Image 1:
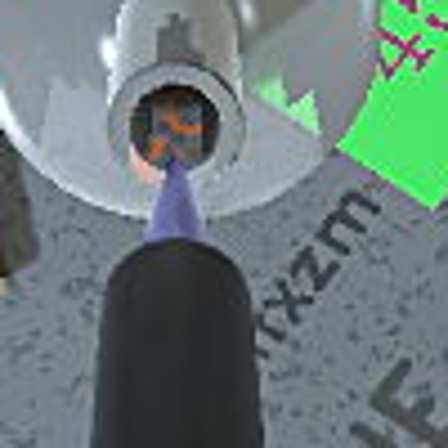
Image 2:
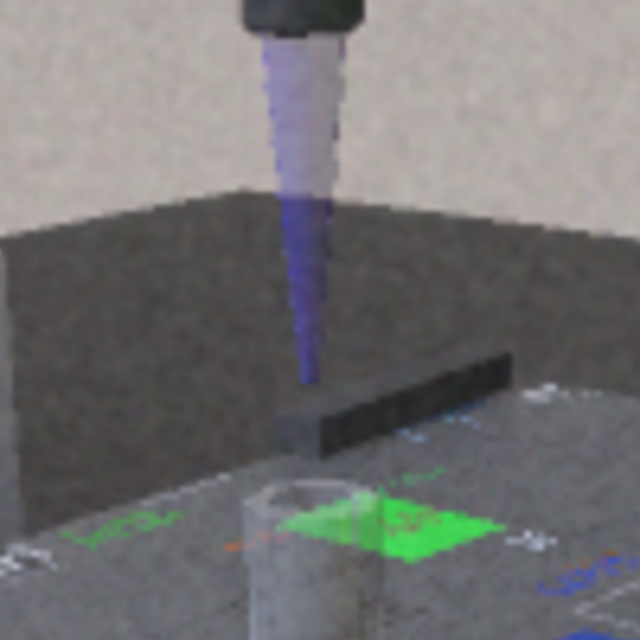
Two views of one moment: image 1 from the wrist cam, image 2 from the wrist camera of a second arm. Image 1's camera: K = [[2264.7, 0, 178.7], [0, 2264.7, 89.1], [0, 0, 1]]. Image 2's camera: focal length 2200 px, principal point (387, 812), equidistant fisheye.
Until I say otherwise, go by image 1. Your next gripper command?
It's lined up and straight, so slide it straight in.
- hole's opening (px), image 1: (175, 128)
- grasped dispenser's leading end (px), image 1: (175, 163)
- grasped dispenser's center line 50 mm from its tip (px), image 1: (176, 362)
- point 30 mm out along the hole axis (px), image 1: (175, 224)
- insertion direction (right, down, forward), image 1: [0.00, -0.28, 0.96]
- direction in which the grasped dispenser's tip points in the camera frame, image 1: [0.00, -0.28, 0.96]
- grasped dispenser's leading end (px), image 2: (310, 383)
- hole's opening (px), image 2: (312, 497)
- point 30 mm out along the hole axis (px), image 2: (305, 225)
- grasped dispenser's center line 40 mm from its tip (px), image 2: (302, 10)
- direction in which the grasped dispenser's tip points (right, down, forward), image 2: [0.01, 0.91, 0.42]
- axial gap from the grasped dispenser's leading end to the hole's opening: 12.8 mm
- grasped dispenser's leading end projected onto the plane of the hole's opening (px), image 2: (313, 496)
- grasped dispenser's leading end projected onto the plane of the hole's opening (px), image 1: (175, 125)

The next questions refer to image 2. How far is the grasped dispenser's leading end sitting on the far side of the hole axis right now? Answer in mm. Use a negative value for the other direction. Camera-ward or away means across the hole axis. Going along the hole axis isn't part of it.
0.2
